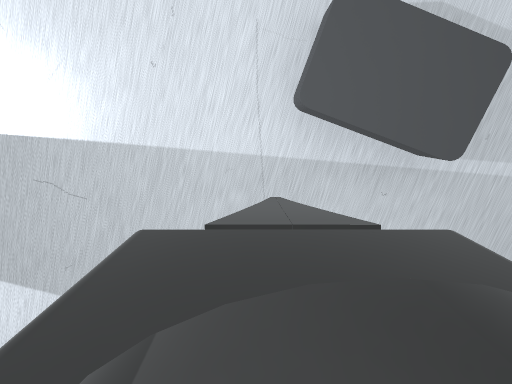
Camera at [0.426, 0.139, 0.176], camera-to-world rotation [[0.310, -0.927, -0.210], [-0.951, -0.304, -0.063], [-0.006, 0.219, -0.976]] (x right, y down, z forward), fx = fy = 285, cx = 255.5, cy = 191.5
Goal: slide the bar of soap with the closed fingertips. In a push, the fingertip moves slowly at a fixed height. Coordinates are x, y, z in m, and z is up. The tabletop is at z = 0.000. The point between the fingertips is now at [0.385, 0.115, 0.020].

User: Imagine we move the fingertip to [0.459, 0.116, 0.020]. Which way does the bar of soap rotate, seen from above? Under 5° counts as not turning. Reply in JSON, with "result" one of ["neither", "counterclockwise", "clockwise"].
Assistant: {"result": "clockwise"}
